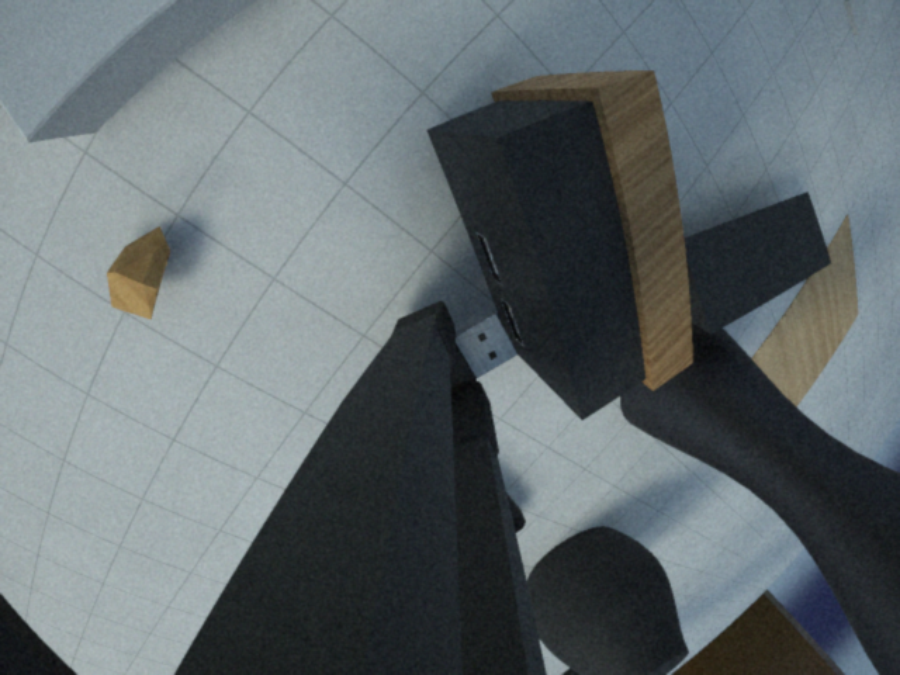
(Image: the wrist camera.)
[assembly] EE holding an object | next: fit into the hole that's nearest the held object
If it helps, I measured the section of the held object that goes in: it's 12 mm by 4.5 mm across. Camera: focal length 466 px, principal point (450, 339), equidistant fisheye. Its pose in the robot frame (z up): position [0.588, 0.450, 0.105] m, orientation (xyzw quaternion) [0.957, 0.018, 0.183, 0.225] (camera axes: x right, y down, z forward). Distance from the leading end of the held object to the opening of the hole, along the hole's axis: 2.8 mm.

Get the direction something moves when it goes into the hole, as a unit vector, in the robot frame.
[0.88, 0.48, 0.00]
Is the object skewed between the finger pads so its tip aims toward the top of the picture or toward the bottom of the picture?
up
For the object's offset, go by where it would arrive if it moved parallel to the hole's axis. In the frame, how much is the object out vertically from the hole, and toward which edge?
1.3 mm, toward the bottom edge
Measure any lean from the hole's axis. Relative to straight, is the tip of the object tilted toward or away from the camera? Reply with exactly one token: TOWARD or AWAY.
TOWARD
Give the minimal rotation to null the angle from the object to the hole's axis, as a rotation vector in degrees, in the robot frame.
[-3, 5, -6]
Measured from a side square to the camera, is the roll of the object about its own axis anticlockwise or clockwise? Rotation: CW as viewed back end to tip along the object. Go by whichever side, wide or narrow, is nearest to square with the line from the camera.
clockwise
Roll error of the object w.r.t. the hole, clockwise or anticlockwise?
anticlockwise
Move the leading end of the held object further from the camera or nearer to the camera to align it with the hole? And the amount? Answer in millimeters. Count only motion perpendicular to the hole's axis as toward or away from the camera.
0.5 mm further
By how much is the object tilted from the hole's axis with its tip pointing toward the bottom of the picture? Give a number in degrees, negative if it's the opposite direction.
-1
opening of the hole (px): (512, 322)
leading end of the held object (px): (505, 332)
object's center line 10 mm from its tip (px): (470, 352)
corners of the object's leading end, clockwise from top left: (492, 309), (496, 313), (518, 354), (514, 349)
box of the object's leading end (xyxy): [492, 309, 518, 354]
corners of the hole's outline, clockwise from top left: (501, 298), (509, 306), (523, 345), (514, 337)
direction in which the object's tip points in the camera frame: [0.86, -0.50, -0.03]
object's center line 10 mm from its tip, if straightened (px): (470, 351)
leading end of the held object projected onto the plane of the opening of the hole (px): (515, 326)
